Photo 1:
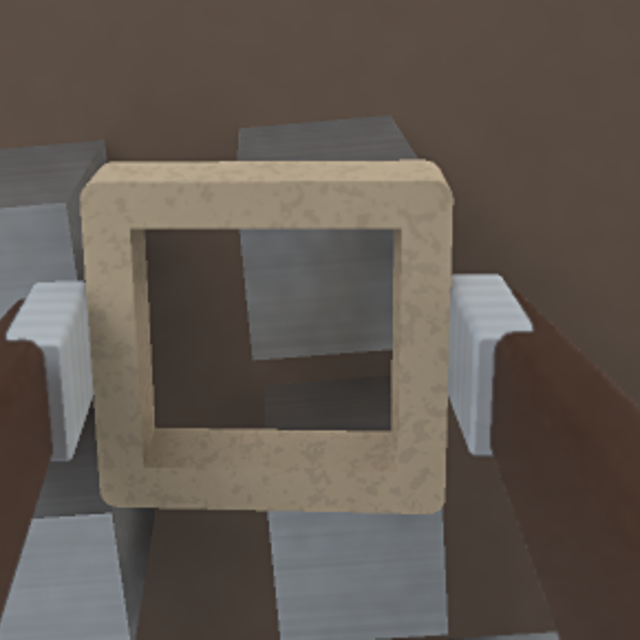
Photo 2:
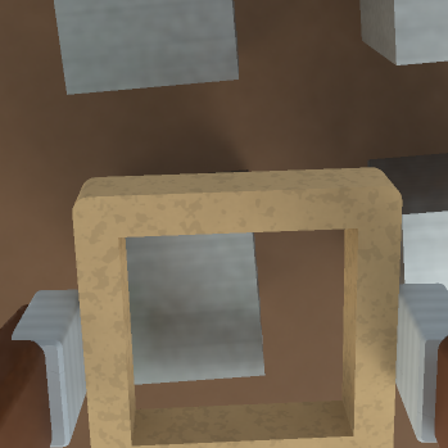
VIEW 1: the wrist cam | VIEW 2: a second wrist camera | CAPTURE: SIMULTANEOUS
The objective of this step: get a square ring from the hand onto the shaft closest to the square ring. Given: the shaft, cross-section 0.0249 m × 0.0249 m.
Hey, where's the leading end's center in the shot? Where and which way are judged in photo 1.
(269, 320)
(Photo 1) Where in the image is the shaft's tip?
(337, 268)
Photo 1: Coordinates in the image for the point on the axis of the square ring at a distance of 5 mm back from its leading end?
(268, 339)
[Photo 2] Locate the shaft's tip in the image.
(178, 308)
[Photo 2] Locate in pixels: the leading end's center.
(237, 310)
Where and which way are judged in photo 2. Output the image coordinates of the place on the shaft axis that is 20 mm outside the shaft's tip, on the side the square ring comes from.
(166, 379)
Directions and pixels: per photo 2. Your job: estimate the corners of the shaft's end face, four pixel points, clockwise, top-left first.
(87, 239), (251, 226), (264, 375), (108, 386)
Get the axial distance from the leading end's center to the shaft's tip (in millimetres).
8
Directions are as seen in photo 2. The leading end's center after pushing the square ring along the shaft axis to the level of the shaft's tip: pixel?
(237, 287)
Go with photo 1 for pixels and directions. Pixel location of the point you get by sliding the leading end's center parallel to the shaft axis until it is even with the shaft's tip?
(268, 293)
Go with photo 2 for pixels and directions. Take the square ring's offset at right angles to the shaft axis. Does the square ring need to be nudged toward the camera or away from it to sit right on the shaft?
Away from it
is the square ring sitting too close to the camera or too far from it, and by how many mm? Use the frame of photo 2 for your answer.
too close to the camera, 4 mm
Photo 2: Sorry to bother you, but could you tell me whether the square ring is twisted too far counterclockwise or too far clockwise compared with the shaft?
Clockwise
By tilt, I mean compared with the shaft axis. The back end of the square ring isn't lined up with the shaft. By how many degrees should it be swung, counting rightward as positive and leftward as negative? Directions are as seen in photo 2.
-3°
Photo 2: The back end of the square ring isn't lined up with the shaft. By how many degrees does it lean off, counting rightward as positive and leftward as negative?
+3°
